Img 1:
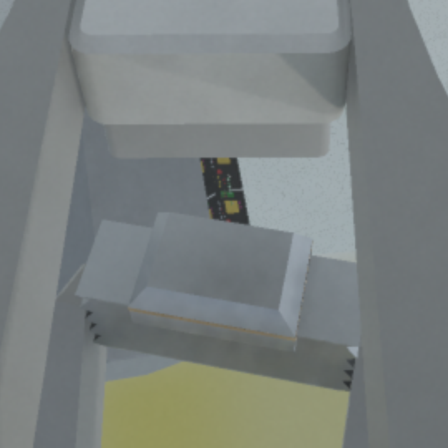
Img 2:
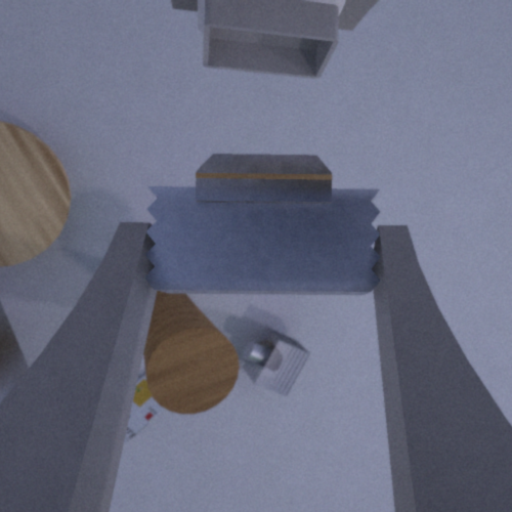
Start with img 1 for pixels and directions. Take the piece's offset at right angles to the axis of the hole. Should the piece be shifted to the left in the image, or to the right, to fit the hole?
It should be shifted to the right.
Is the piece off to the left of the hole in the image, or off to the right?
It's off to the left.
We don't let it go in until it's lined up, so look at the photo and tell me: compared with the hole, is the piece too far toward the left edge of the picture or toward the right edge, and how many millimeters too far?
Toward the left edge, 2 mm
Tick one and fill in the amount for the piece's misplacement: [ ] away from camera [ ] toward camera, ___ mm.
Toward camera, 9 mm
